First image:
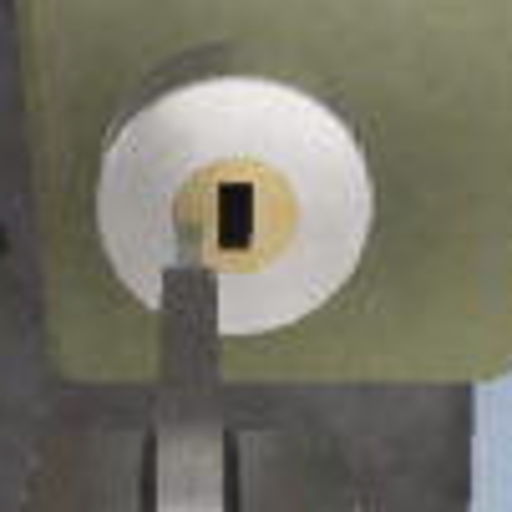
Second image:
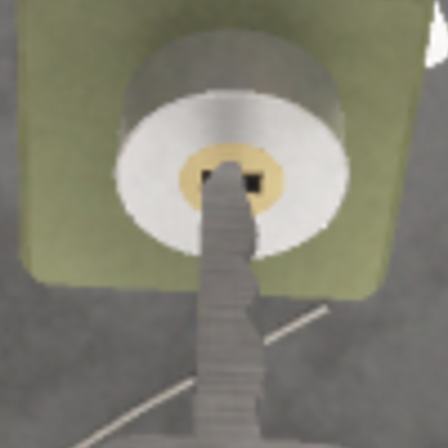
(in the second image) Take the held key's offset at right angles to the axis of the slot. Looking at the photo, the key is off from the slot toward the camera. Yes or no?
Yes
